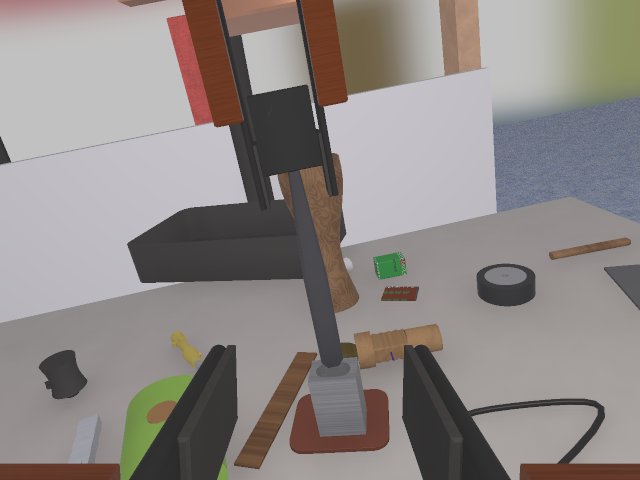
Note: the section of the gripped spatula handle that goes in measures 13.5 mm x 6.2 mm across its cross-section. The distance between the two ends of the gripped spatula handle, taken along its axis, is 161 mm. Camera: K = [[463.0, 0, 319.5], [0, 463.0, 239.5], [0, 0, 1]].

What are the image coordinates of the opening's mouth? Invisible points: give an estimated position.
(333, 369)
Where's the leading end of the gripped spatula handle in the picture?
(333, 365)
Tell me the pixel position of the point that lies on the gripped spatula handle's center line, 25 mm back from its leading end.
(326, 330)
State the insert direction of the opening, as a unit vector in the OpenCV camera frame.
[0.18, 0.92, 0.36]
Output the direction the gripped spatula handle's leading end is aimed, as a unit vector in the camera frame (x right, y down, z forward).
[0.18, 0.92, 0.36]
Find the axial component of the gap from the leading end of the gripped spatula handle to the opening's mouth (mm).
0
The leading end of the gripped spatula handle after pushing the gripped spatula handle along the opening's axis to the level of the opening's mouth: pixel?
(333, 365)
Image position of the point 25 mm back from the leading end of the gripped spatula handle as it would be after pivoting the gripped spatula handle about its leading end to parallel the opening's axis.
(326, 330)
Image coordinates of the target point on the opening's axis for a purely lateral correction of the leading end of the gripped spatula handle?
(333, 369)
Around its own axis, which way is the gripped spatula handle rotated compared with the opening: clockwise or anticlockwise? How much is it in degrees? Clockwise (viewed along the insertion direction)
12 degrees anticlockwise
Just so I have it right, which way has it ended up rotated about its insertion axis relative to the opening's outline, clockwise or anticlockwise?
Anticlockwise
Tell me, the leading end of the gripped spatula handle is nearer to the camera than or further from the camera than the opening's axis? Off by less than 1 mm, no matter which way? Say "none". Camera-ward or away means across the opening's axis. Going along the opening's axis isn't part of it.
further
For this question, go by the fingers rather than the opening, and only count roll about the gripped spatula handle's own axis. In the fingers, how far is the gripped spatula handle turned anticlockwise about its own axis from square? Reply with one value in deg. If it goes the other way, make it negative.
1
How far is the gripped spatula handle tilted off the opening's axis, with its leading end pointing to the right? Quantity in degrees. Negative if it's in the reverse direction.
0
